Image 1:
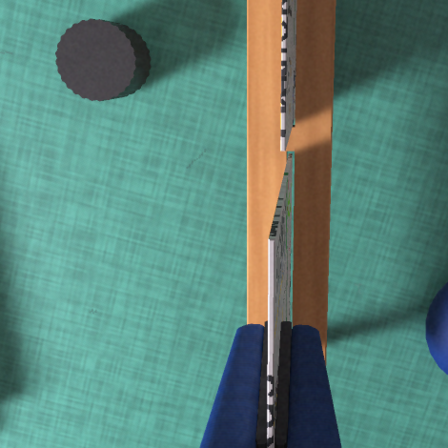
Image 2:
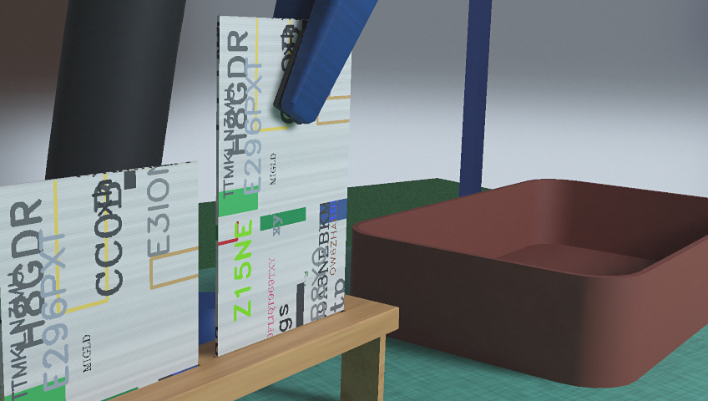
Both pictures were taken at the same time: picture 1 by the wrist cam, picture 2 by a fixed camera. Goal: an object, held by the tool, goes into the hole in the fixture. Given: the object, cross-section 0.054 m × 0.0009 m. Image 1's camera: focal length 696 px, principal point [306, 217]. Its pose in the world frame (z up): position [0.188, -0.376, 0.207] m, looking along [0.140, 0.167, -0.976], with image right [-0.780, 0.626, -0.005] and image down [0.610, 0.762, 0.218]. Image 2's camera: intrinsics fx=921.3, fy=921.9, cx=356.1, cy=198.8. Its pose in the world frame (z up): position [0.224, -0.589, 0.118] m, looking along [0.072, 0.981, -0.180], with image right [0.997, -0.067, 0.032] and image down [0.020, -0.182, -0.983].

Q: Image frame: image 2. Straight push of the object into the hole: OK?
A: Yes. It's lined up and straight, so slide it straight in.
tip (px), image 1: [289, 257]
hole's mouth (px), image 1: [289, 257]
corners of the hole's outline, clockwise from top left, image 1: [286, 152], [294, 152], [291, 355], [284, 355]
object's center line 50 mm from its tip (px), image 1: [281, 331]
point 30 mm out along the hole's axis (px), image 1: [285, 295]
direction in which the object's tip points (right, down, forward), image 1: [0.00, -0.22, 0.98]
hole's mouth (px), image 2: [284, 331]
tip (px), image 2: [284, 331]
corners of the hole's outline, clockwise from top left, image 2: [213, 356], [340, 309], [345, 310], [218, 358]
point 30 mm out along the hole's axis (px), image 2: [286, 227]
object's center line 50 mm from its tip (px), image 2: [288, 154]
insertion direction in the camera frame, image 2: [-0.03, 0.98, 0.18]
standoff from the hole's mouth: 0.2 mm
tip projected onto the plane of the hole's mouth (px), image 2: [284, 331]
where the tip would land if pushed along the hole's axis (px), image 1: [289, 257]
